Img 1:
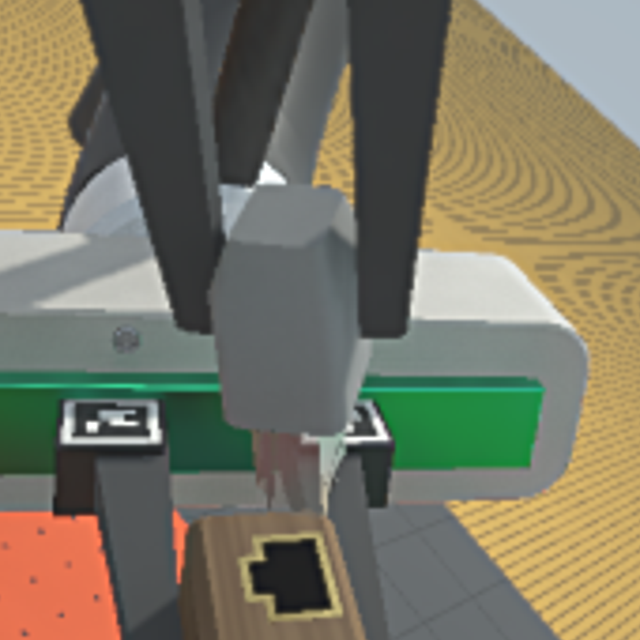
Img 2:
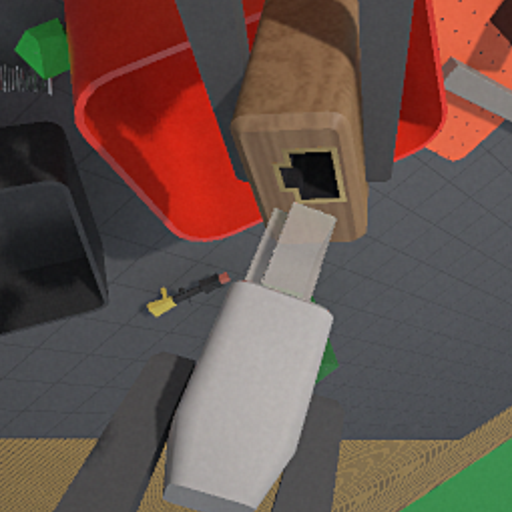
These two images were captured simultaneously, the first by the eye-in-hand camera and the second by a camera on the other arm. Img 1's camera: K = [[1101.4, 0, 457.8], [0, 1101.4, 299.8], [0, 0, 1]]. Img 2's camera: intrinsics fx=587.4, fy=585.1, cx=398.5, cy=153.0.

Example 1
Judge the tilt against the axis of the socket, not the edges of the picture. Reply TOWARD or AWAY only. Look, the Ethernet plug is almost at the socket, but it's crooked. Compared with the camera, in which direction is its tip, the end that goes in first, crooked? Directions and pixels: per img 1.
AWAY
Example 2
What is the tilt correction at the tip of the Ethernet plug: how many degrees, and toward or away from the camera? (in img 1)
4.0° toward the camera
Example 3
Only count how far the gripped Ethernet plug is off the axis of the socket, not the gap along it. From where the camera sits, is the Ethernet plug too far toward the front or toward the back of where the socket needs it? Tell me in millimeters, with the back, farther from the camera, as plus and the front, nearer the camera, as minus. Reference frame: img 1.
+3 mm
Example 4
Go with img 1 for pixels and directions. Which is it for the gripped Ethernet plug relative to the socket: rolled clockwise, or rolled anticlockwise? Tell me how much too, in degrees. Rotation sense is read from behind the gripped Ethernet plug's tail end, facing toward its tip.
clockwise, 24.3 deg
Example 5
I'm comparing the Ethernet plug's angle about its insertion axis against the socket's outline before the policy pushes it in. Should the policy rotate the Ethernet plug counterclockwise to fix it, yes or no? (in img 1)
Yes.
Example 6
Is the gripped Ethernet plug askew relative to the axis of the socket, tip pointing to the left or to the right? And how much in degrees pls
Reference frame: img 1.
right, 10.5 deg
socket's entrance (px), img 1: (296, 575)
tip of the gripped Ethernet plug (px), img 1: (307, 481)
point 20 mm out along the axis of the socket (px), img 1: (319, 452)
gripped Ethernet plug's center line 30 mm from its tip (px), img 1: (292, 274)
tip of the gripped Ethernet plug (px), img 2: (306, 228)
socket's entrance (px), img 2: (315, 176)
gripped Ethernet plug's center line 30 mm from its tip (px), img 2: (232, 433)
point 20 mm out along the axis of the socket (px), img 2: (303, 277)
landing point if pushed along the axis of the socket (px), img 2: (313, 165)
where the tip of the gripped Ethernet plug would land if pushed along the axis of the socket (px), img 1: (293, 558)
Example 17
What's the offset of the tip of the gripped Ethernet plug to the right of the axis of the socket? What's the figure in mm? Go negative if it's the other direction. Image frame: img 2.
0
